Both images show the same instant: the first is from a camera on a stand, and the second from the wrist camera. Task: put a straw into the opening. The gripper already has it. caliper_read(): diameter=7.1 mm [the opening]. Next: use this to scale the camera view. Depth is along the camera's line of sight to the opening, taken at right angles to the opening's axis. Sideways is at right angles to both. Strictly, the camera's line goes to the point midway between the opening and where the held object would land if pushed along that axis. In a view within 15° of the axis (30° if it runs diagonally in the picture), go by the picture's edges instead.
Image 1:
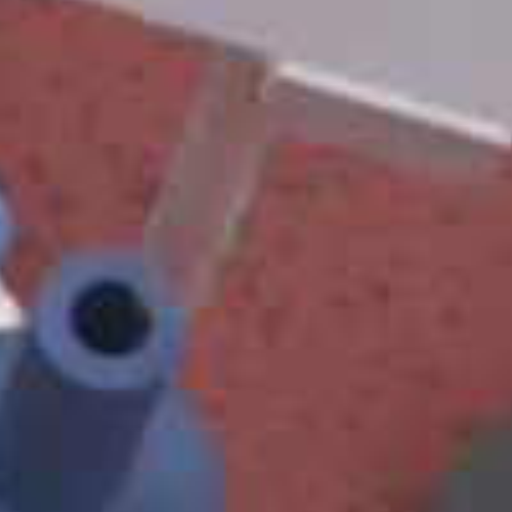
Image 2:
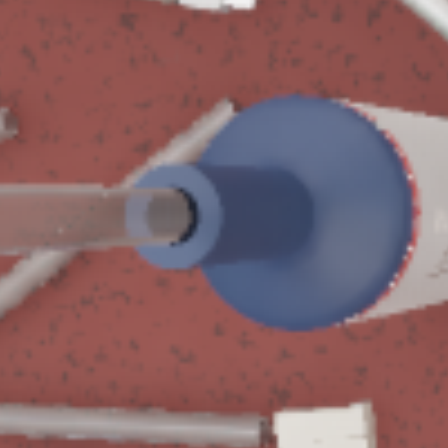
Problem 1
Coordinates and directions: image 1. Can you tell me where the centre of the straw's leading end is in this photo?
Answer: (170,283)
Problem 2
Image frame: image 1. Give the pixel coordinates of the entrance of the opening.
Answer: (110,318)
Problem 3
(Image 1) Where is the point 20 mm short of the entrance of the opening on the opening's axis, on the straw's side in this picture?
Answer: (153,213)
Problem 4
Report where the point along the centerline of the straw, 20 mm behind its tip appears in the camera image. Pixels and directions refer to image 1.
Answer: (213,174)
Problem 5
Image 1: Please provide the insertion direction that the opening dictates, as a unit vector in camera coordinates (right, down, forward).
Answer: [-0.03, 0.26, 0.96]
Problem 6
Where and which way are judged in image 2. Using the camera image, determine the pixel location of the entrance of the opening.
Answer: (172,215)
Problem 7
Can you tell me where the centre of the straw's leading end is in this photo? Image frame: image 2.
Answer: (164,215)
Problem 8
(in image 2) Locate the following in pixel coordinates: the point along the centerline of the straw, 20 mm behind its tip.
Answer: (74,218)
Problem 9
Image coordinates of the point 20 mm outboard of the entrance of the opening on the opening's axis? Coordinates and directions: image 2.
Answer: (90,217)
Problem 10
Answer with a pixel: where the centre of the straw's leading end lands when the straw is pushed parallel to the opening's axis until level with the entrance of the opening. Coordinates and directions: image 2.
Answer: (198,214)
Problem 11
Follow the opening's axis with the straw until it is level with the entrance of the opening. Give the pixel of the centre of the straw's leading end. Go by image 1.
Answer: (151,329)
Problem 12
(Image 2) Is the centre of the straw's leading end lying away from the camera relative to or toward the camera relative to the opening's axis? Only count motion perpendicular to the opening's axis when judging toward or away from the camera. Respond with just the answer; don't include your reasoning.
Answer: Toward
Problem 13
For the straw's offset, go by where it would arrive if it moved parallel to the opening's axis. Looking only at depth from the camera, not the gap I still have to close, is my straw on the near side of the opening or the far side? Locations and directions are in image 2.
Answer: It's on the near side.
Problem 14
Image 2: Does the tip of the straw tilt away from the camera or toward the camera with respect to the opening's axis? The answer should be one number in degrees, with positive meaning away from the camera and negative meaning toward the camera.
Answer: -1
